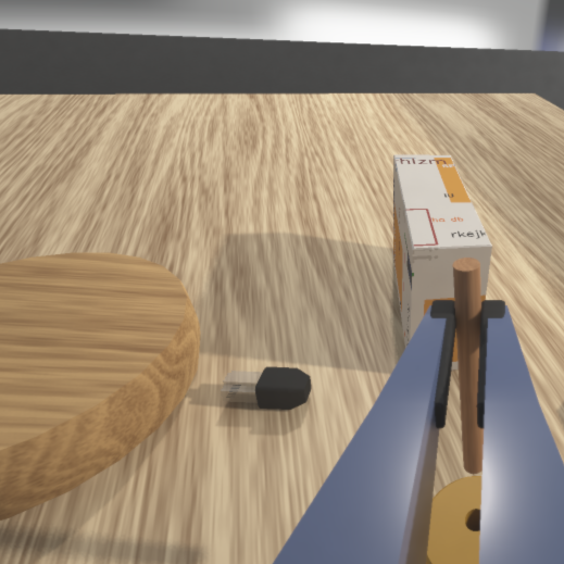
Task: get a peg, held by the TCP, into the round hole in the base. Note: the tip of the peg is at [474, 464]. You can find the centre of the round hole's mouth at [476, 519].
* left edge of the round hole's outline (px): [464, 520]
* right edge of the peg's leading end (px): [485, 463]
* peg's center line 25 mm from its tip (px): [471, 398]
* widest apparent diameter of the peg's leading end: 22 px
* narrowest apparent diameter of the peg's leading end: 19 px
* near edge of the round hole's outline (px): [476, 531]
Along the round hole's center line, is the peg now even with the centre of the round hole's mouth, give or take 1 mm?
no
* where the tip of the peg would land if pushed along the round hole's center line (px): [476, 514]
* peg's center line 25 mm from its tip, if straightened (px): [472, 404]
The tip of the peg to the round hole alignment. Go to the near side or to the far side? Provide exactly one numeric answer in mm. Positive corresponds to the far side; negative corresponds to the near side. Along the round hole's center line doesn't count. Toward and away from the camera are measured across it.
-1.6
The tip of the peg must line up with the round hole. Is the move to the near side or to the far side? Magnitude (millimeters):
1.6 mm to the near side
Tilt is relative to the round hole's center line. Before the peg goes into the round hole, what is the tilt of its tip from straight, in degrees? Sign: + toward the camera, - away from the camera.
+4.4°
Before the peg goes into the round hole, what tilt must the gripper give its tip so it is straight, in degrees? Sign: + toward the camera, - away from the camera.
-4.4°
